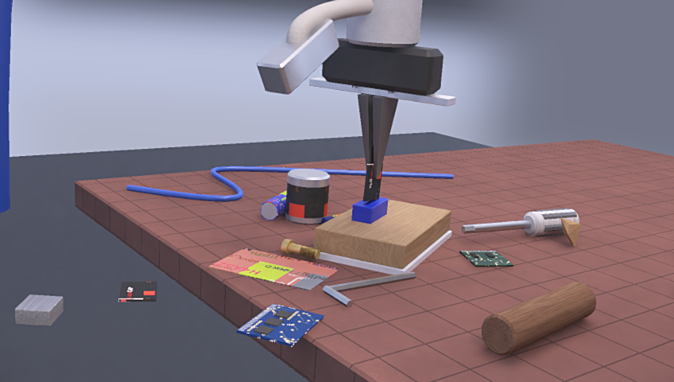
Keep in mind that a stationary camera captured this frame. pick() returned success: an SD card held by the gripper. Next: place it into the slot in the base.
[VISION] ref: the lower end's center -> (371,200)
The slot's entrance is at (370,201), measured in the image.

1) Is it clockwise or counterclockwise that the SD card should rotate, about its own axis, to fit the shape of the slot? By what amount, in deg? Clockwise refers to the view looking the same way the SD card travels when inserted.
Counterclockwise, 9°
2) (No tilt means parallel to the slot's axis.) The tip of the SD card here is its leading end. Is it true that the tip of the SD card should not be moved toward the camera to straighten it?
Yes
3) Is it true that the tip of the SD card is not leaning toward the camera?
No
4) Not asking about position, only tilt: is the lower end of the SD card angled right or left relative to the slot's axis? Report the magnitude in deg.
Left, 2°
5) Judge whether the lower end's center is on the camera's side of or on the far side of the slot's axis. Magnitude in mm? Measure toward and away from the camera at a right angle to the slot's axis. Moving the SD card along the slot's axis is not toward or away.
Can't tell exactly from this view: somewhere between 5.0 mm to the camera's side and 9.0 mm to the far side. A closer look or another angle would help.
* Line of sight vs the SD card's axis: 80°
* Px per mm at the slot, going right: 1.2
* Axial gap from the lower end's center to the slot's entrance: 1.1 mm
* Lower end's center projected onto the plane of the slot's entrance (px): (370,201)
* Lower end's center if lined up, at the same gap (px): (370,200)
